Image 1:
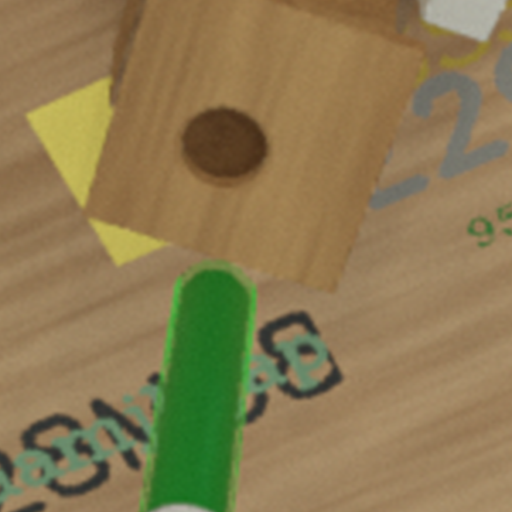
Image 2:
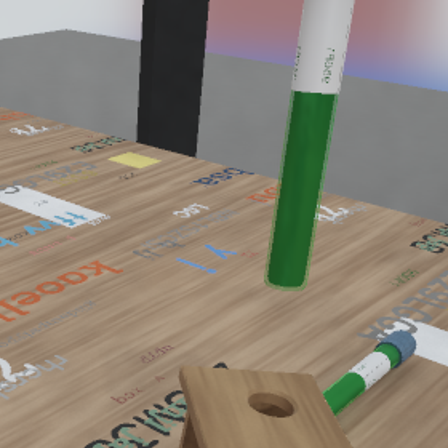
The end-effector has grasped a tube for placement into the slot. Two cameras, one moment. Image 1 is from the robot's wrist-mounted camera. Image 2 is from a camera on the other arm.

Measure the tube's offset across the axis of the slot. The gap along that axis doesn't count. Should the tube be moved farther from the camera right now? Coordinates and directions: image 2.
No
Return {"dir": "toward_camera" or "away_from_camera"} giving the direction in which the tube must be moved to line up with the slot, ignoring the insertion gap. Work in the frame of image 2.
{"dir": "toward_camera"}
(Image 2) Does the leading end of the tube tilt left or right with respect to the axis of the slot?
right
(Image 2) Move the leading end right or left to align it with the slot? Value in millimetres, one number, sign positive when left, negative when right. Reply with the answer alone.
-4
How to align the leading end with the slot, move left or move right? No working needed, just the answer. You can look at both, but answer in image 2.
right
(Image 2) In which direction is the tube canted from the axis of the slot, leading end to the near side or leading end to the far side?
near side
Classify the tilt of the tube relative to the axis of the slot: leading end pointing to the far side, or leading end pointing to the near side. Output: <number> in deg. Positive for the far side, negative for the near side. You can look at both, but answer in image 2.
-6
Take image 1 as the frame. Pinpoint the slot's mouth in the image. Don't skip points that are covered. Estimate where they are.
[223, 151]
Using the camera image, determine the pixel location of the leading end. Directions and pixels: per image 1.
[216, 290]
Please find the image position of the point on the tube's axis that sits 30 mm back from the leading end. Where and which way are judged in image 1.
[194, 455]
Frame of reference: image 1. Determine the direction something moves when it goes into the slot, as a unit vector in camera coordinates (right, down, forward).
[0.00, -0.51, 0.86]
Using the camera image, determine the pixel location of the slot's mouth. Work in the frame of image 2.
[271, 402]
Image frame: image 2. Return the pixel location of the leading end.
[284, 285]
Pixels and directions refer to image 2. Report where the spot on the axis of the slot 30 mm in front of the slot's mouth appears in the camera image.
[301, 293]
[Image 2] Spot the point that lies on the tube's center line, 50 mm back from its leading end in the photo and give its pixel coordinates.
[320, 59]
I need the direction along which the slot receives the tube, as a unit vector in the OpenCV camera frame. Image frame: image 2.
[-0.11, 0.86, 0.50]
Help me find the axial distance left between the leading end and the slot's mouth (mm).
30 mm
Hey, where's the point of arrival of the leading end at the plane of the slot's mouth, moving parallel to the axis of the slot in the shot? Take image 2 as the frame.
[257, 392]
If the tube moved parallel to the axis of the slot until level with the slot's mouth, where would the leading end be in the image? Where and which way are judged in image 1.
[234, 183]
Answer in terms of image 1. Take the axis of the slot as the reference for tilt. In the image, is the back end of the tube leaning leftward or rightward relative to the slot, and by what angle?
Rightward, 2°
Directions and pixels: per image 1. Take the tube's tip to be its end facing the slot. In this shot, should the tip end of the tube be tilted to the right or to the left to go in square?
It should be tilted to the right.
